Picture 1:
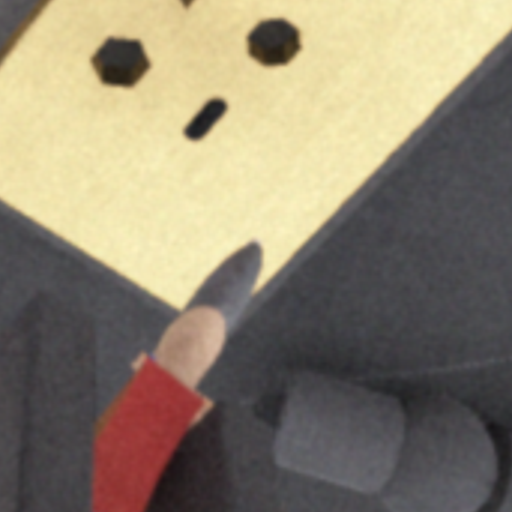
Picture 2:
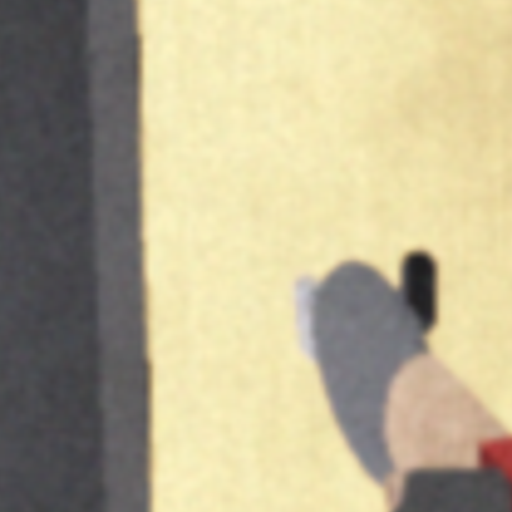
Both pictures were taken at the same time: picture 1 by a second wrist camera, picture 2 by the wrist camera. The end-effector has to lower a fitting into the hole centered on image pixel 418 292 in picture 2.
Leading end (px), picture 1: [244, 257]
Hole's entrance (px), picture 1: [205, 119]
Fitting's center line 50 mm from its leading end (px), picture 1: [144, 419]
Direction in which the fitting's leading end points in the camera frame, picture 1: [0.28, -0.24, 0.93]
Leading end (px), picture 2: [306, 313]
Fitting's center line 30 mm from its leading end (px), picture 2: [428, 424]
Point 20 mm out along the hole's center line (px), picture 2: [407, 348]
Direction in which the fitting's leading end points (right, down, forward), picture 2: [-0.37, -0.21, 0.91]
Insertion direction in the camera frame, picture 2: [0.00, -0.19, 0.98]
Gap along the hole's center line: 22.8 mm
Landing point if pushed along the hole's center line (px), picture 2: [329, 252]
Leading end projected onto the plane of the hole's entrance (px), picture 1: [233, 166]

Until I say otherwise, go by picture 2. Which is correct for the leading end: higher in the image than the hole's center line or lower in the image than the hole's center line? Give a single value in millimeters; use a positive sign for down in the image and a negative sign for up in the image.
-3.7

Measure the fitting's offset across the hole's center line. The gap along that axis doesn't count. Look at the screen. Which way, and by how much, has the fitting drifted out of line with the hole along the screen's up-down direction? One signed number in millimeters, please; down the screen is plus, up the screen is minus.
-3.7 mm

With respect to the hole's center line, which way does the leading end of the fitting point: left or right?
Left

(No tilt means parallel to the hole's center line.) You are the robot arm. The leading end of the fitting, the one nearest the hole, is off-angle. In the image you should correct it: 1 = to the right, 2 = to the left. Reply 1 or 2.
1

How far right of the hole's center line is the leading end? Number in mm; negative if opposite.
-7.9

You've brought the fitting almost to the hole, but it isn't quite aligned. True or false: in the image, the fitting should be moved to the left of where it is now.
False
